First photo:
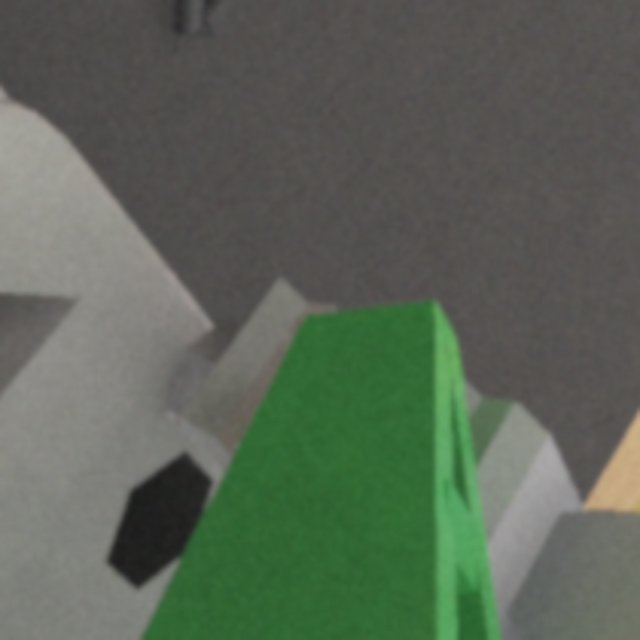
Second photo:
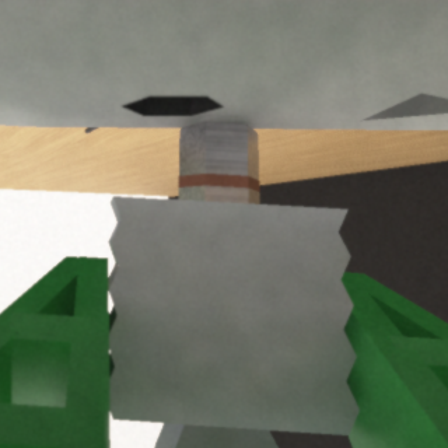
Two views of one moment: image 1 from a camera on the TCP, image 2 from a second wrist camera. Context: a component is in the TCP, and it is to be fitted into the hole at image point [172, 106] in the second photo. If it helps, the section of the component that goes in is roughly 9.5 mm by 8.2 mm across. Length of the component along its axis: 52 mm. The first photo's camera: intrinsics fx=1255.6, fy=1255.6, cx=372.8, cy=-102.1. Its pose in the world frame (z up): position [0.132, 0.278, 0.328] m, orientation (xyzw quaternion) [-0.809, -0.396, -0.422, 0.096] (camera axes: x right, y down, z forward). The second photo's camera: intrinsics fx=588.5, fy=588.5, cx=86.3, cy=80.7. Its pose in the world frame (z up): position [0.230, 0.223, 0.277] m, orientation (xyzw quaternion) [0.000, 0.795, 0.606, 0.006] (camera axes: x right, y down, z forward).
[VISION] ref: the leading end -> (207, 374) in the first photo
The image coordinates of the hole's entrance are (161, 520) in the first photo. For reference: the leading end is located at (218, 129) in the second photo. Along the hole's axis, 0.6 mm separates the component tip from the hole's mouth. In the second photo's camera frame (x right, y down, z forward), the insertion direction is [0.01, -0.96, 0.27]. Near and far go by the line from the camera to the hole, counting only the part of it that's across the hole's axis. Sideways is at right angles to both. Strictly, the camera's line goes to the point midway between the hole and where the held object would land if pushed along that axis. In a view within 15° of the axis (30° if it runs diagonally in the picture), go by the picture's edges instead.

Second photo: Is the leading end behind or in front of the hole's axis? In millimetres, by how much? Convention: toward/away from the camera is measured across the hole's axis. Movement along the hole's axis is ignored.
10.7 mm behind

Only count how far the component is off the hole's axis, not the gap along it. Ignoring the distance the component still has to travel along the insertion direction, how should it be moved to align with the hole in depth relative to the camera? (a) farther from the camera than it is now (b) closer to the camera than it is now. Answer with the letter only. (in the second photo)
b

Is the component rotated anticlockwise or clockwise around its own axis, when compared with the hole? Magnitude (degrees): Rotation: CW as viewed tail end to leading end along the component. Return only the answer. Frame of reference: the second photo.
0°

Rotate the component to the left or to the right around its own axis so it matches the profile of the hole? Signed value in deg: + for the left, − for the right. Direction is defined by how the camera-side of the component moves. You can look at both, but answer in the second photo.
0
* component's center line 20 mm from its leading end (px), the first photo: (410, 501)
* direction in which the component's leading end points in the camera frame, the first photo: [-0.78, -0.21, 0.59]
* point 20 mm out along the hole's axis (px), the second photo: (178, 308)
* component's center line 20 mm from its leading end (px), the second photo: (219, 304)
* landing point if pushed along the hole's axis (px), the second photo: (218, 124)
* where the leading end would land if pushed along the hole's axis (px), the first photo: (202, 371)
